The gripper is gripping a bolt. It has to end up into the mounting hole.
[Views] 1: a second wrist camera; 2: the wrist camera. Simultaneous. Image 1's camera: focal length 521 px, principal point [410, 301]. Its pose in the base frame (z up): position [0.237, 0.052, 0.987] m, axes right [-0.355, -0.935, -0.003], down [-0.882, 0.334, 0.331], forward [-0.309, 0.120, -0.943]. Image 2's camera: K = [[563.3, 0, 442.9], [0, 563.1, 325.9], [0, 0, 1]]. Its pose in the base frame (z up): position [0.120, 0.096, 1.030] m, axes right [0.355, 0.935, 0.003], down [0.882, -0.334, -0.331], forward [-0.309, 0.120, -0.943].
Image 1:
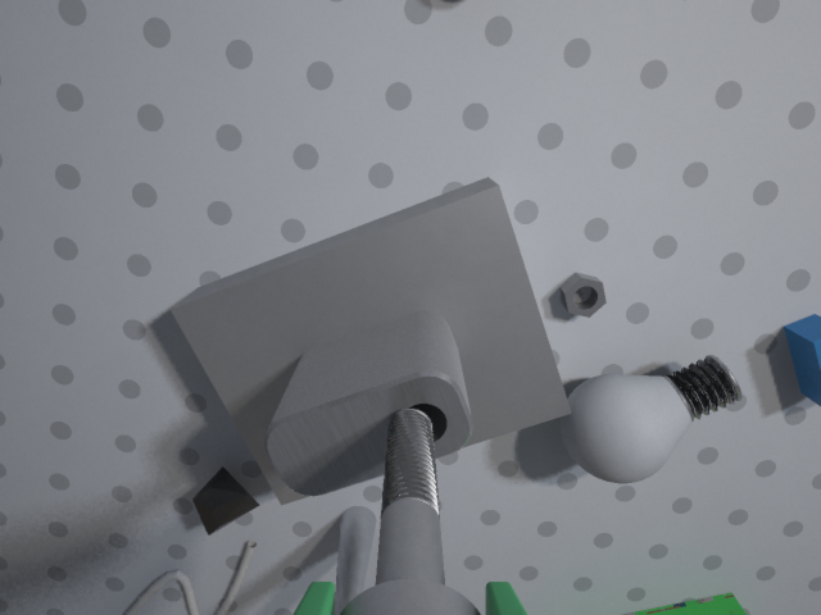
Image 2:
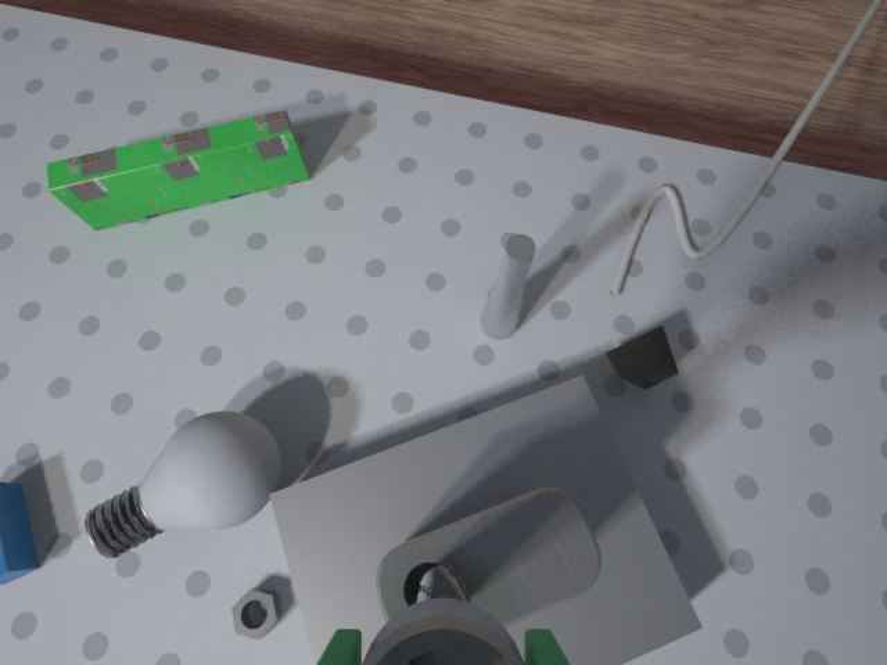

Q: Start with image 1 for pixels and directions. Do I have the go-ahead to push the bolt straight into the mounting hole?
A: No. Swing the bolt's tail end 5° away from the viewer, pivoting on its tip. Move the bolt 4.8 mm to the right. Then slide it straight in.
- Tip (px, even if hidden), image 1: [410, 427]
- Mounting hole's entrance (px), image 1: [423, 424]
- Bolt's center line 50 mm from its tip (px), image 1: [410, 519]
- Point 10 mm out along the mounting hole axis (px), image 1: [424, 440]
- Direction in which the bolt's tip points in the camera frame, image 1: [0.00, -0.25, 0.97]
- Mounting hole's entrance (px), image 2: [428, 589]
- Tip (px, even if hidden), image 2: [443, 589]
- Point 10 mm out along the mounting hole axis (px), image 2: [428, 593]
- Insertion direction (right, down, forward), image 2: [0.00, 0.33, 0.94]
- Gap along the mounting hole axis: 2.2 mm
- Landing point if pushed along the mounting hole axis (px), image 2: [443, 589]
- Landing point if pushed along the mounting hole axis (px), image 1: [410, 424]
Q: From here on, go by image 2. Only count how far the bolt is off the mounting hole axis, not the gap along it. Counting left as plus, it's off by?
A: -4.8 mm
